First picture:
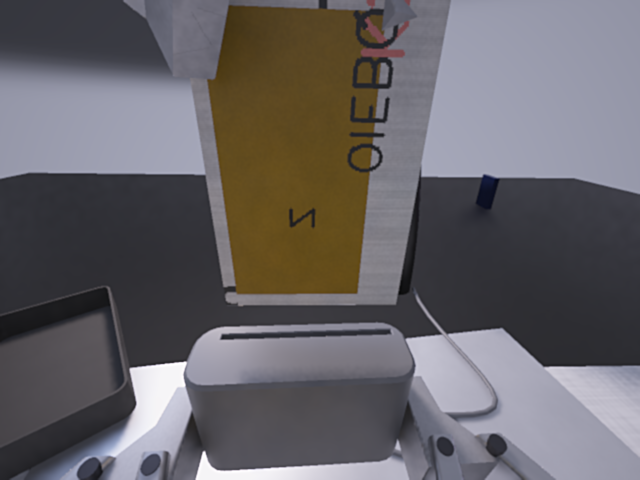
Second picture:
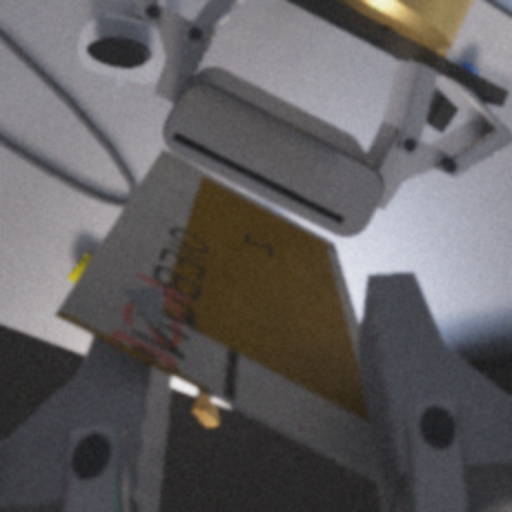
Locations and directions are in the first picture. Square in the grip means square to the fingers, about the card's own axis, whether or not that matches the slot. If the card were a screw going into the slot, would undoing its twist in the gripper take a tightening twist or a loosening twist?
It would take a loosening twist of 31 degrees.
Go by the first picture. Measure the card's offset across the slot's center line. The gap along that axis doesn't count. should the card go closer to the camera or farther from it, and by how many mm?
closer to the camera, 3.4 mm
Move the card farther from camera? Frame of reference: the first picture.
No
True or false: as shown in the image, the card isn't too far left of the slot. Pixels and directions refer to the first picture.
True
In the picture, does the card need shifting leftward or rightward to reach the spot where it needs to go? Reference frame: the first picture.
It needs shifting leftward.
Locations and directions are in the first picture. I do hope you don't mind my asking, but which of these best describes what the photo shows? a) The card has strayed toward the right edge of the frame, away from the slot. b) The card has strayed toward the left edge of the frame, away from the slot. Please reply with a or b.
a
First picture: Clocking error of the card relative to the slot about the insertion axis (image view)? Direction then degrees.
CW 2 deg
